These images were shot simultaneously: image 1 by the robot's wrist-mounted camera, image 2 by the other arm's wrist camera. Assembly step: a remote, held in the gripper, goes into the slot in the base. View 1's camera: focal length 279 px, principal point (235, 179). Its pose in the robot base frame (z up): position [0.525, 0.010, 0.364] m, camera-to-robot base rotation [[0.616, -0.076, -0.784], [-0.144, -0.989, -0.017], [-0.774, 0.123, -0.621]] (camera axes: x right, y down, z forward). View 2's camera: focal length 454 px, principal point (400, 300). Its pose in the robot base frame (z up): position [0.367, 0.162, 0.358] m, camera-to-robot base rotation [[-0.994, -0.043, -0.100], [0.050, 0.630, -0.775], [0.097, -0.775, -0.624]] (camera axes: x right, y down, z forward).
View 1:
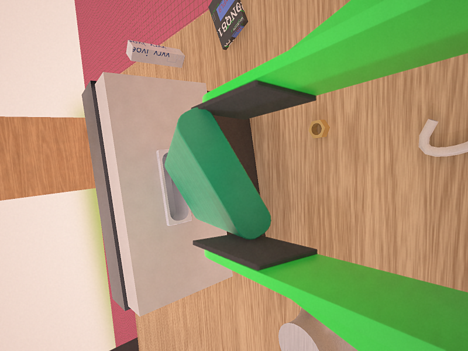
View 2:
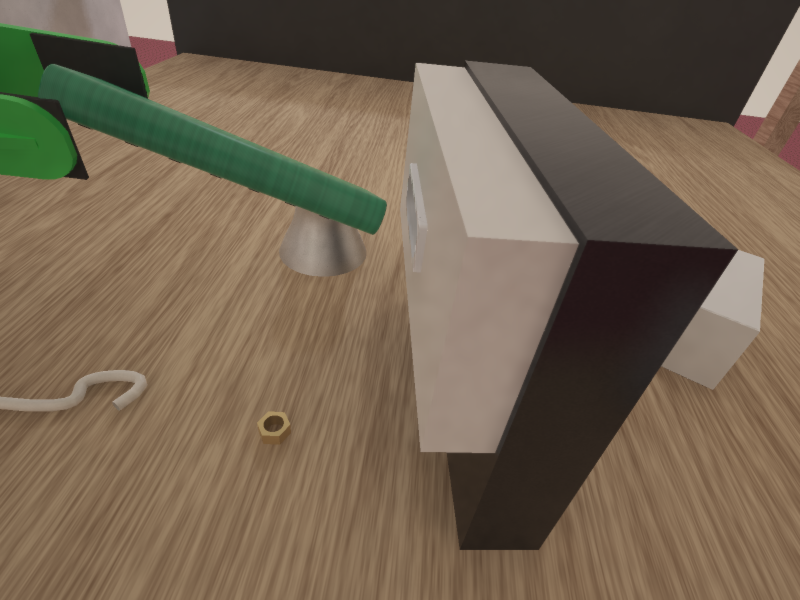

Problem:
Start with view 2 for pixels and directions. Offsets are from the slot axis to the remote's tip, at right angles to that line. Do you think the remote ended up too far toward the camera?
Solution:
No
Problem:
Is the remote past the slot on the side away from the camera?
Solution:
Yes
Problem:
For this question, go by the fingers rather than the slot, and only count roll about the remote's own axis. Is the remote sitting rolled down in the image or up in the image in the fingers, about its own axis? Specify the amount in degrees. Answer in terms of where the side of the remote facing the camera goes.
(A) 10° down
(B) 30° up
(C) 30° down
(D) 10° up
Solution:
B
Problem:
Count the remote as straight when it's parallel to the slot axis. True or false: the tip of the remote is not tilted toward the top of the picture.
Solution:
True
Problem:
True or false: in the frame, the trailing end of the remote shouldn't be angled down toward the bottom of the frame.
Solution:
False
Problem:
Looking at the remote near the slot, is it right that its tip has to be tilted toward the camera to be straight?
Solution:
Yes
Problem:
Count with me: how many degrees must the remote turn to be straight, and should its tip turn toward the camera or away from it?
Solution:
14 degrees, toward the camera.
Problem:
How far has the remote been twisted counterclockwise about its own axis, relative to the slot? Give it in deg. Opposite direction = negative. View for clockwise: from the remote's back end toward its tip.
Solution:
22
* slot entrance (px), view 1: (175, 186)
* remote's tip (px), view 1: (188, 188)
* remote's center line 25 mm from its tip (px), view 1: (194, 186)
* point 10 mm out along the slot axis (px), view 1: (182, 185)
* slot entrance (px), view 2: (411, 213)
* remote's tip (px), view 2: (369, 210)
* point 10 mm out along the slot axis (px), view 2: (384, 211)
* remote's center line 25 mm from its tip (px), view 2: (305, 185)
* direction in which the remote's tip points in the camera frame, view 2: [0.89, 0.29, 0.36]
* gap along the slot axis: 16 mm
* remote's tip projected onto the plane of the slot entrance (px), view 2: (410, 213)
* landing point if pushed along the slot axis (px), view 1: (177, 188)
